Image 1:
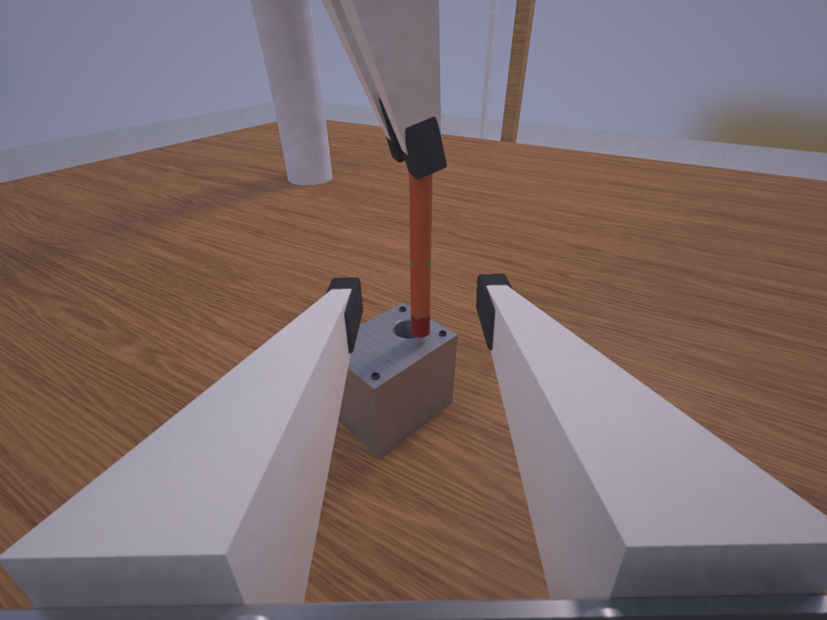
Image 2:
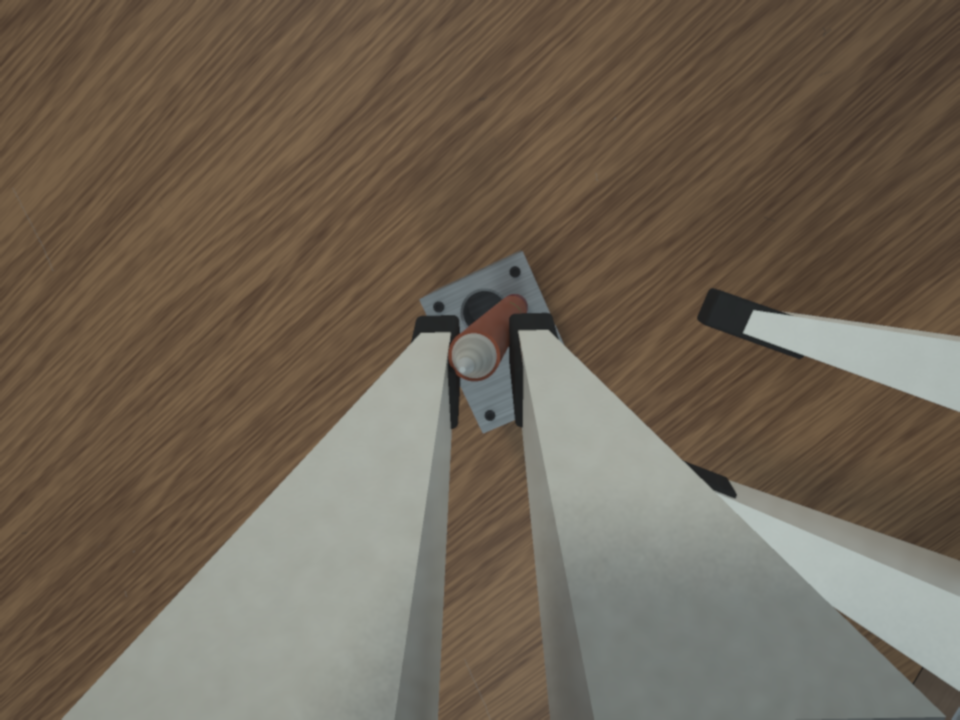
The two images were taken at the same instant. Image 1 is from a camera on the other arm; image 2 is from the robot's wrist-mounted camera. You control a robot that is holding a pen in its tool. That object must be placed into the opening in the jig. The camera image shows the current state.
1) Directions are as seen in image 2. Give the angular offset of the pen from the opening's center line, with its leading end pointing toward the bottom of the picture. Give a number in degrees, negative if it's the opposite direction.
1

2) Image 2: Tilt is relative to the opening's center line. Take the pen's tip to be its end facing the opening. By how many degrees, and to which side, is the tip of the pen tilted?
4° to the right

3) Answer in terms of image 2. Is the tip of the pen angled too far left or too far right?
Too far right

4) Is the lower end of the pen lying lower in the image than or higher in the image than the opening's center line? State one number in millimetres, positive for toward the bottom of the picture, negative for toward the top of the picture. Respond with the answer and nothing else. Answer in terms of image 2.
-2.6

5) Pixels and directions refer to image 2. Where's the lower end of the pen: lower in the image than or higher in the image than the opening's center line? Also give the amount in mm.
higher, 2.6 mm

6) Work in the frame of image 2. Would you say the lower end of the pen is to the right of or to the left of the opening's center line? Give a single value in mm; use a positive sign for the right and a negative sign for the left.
11.0

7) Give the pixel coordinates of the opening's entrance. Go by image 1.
[408, 327]

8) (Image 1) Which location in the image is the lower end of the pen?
[420, 333]

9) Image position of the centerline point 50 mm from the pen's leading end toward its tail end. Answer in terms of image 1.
[420, 240]

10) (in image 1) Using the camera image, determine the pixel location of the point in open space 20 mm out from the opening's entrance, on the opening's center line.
[408, 296]

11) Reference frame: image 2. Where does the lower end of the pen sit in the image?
[514, 307]

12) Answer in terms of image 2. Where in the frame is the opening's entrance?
[484, 313]

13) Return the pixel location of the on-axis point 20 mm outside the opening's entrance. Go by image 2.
[482, 319]

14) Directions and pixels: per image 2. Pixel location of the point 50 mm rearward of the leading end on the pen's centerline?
[502, 321]

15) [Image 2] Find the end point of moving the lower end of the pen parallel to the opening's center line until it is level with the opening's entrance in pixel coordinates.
[514, 306]

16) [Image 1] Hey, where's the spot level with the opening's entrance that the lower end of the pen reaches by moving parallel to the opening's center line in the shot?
[420, 339]

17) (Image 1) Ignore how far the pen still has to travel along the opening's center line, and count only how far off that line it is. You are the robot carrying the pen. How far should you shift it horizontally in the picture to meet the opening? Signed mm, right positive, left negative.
-6.1 mm

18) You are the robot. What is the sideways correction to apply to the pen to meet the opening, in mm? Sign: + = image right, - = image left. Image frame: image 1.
-6.1 mm
